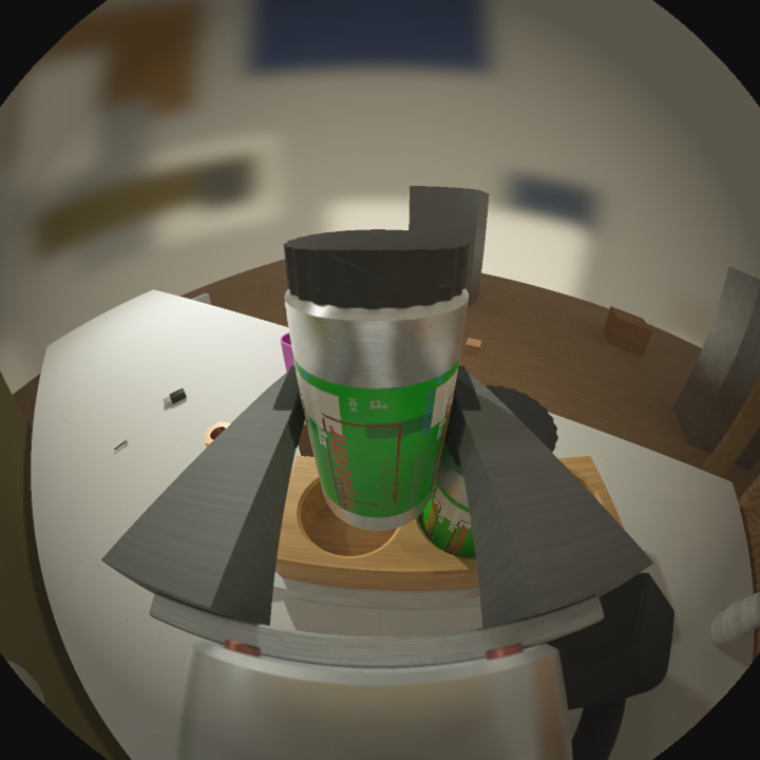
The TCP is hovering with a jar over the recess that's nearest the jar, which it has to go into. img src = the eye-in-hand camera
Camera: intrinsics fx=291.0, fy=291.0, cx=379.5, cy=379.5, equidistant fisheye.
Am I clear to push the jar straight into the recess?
No. Move the jar 15.4 mm to the left and 8.1 mm further from the camera. Then push it straight in.

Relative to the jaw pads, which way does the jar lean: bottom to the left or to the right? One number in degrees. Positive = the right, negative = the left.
0.0
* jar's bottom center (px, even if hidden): [377, 484]
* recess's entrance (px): [349, 509]
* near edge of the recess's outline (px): [352, 554]
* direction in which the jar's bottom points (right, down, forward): [0.00, 0.82, 0.57]
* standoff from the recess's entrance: 35.0 mm
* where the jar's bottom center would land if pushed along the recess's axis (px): [378, 519]
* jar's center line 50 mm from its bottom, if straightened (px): [377, 401]
